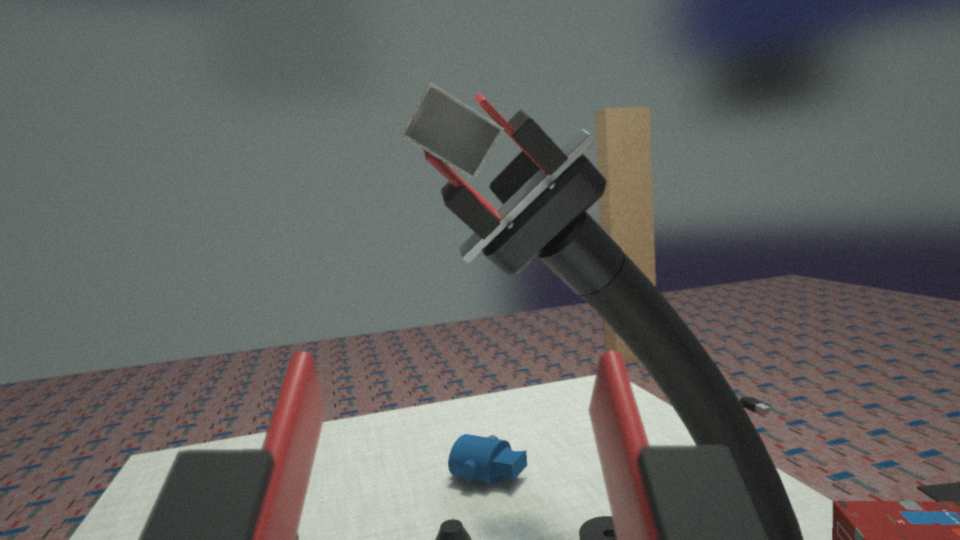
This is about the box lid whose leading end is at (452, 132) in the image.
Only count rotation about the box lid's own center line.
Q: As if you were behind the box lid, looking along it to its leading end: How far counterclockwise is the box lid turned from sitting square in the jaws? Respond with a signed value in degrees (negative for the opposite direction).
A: -14.2
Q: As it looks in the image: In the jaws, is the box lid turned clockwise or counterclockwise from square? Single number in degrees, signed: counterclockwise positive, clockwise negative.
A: 14.2
